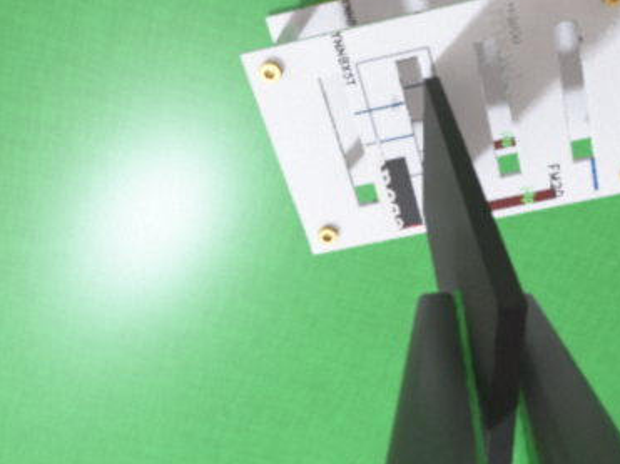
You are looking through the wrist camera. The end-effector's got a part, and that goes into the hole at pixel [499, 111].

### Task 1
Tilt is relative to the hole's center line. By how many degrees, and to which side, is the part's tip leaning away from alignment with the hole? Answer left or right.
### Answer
4 degrees, left
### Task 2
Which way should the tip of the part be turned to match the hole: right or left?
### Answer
Right
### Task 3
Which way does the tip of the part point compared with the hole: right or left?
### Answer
Left
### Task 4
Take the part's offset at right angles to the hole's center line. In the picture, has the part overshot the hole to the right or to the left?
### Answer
It has overshot to the left.
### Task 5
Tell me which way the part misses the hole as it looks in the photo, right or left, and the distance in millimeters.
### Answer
Left, 18 millimeters
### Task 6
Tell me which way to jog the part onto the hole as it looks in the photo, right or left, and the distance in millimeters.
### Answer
Right, 18 millimeters
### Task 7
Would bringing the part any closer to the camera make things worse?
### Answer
No
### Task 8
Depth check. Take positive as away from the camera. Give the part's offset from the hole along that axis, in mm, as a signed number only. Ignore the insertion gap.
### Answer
+3
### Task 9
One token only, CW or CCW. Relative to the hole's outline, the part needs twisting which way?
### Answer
CCW
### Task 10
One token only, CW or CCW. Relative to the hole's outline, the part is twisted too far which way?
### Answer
CW
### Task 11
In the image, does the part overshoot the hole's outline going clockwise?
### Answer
Yes.
